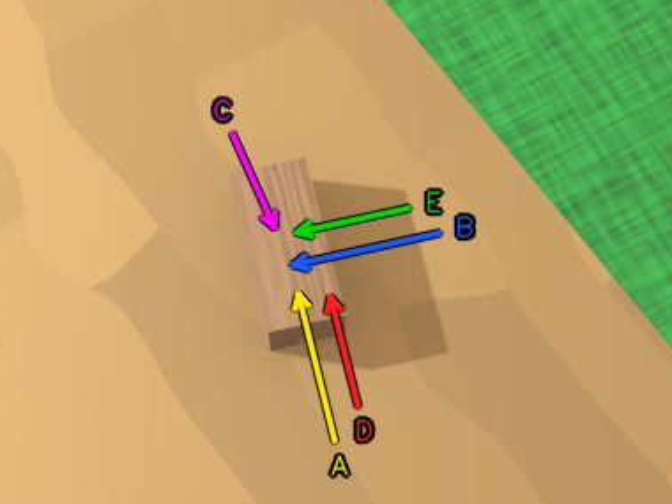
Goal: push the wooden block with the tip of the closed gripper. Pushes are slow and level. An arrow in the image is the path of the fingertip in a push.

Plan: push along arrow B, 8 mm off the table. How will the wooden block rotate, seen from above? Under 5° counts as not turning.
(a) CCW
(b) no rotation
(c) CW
c
